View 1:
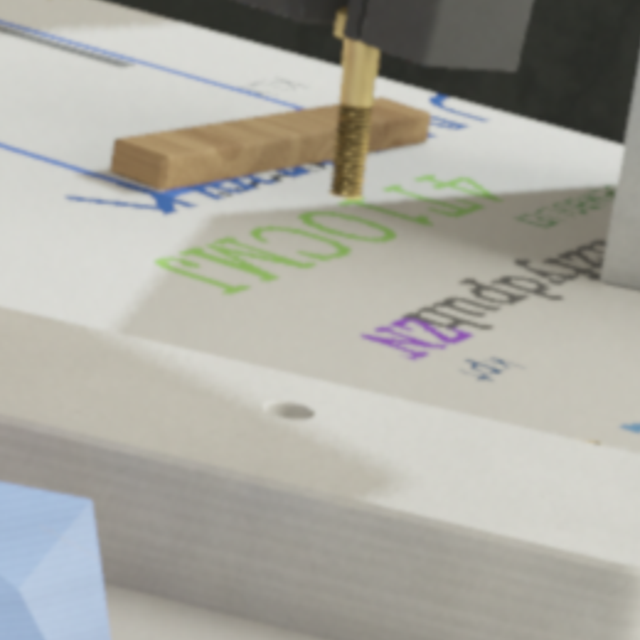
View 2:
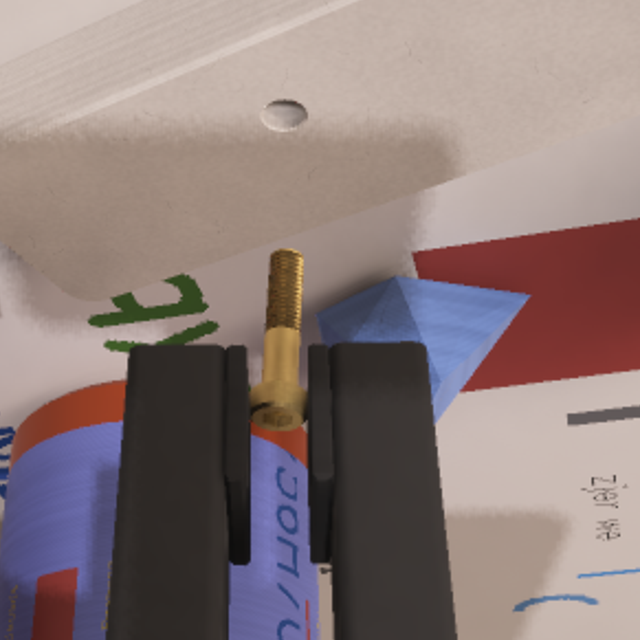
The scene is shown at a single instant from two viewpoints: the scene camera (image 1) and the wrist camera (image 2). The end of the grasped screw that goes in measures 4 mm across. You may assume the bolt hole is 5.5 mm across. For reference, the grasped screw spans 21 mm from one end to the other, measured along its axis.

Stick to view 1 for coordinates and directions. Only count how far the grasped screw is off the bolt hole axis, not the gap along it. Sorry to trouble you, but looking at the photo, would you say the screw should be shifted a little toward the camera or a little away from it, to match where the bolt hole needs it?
toward
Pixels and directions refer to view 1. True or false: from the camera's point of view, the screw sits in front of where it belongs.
False
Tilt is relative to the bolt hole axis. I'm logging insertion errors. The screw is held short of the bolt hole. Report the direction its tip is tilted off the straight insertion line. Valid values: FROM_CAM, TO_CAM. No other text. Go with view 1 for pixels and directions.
TO_CAM
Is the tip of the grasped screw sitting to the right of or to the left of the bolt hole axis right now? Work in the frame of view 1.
Right
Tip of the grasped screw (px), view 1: (345, 195)
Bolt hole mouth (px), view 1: (288, 410)
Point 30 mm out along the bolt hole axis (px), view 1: (329, 154)
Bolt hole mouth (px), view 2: (284, 115)
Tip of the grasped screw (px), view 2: (287, 257)
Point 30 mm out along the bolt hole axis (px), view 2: (287, 313)
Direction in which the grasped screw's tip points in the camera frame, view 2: [0.05, -0.83, 0.56]
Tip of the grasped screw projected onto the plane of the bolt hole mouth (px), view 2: (284, 95)
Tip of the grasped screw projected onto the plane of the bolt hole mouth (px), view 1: (311, 405)
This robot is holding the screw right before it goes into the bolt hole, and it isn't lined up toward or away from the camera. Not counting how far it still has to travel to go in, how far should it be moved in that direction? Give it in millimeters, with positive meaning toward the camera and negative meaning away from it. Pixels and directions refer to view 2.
-4 mm
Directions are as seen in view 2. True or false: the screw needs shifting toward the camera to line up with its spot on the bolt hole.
False
